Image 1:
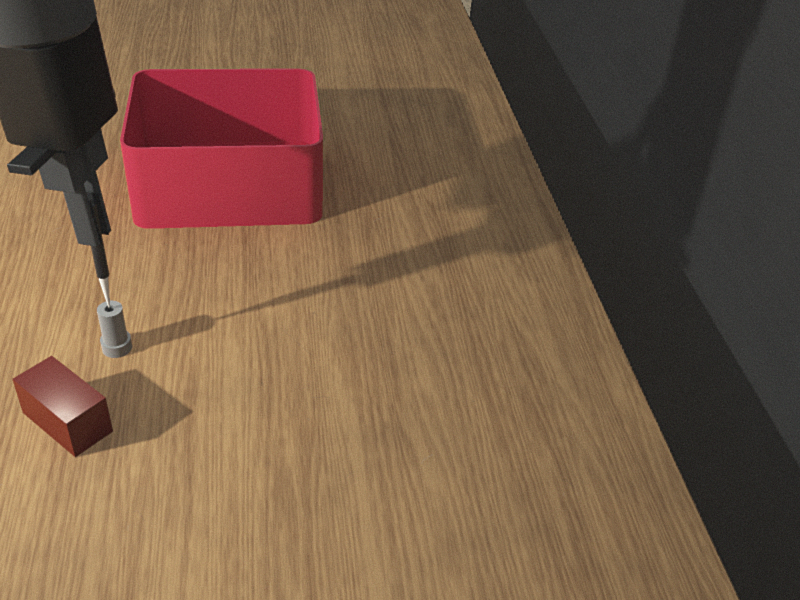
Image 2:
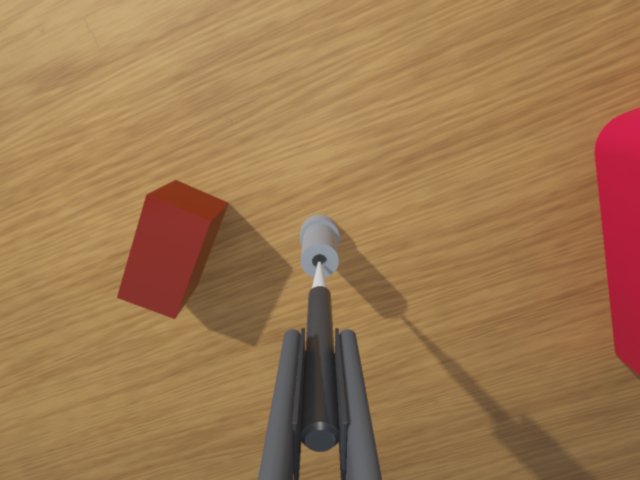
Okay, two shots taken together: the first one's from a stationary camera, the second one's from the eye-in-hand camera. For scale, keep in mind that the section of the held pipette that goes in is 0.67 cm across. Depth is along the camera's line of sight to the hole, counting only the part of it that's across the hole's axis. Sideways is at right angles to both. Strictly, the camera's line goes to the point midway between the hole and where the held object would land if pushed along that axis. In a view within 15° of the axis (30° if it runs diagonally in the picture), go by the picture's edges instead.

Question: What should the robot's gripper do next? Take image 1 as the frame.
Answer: It's lined up and straight, so push it straight in.
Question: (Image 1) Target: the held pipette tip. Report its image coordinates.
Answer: [109, 306]
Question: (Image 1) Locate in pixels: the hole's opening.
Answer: [109, 308]
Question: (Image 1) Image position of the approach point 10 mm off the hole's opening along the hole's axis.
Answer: [107, 297]
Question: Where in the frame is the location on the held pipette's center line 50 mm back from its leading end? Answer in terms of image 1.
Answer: [98, 250]
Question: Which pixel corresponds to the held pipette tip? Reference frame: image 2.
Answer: [319, 263]
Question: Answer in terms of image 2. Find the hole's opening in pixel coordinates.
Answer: [319, 261]
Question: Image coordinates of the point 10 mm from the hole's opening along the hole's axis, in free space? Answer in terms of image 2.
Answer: [319, 271]
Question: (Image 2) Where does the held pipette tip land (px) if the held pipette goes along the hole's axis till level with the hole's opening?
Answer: [319, 261]
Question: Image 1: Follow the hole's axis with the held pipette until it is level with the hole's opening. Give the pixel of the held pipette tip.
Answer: [109, 308]
